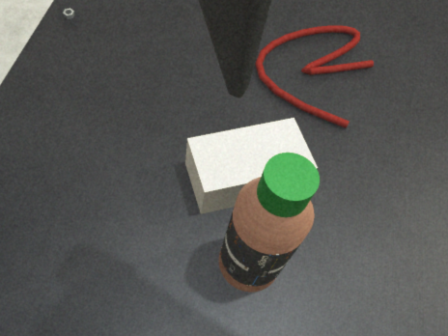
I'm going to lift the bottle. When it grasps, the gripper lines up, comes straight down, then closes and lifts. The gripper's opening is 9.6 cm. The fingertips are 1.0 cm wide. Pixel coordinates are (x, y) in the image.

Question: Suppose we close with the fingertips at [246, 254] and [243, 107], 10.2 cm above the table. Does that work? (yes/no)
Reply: no
